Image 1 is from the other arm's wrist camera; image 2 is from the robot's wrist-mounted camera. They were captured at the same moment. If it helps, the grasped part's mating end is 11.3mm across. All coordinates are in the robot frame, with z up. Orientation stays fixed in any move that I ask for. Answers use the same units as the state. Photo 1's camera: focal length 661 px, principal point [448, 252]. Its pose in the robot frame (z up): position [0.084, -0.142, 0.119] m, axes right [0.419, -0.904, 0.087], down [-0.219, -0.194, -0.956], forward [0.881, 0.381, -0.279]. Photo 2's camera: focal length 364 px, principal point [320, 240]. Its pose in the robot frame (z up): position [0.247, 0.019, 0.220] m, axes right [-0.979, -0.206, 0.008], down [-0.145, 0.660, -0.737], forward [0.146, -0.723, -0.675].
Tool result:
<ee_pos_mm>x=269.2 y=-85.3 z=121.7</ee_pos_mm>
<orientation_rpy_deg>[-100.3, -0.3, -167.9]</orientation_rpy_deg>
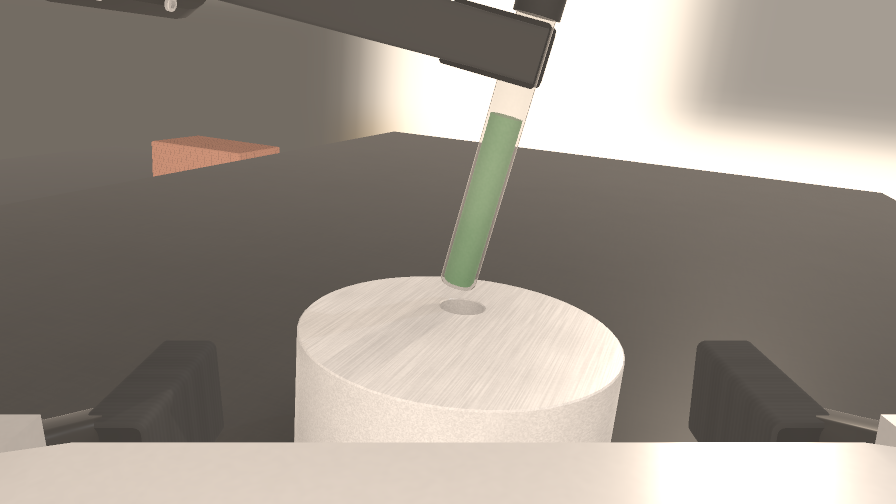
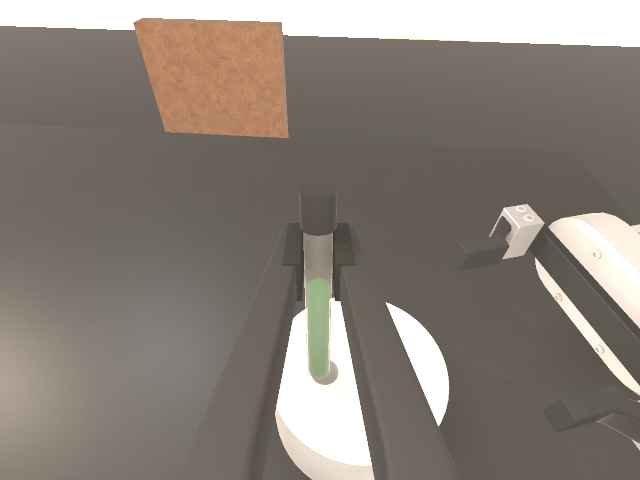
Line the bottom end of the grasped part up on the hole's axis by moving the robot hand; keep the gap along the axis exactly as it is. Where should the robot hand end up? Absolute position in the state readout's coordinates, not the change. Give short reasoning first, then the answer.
Now at x=269.2 y=-85.3 z=121.7
Move by x=-2.6 y=-3.4 z=0.0
x: 269.2 - 2.6 = 266.6
y: -85.3 - 3.4 = -88.7
z: 121.7 + 0.0 = 121.7
=> x=266.6 y=-88.7 z=121.7
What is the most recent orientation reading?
[-100.3, -0.3, -167.9]
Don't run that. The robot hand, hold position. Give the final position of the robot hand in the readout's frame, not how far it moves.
x=269.2 y=-85.3 z=121.7
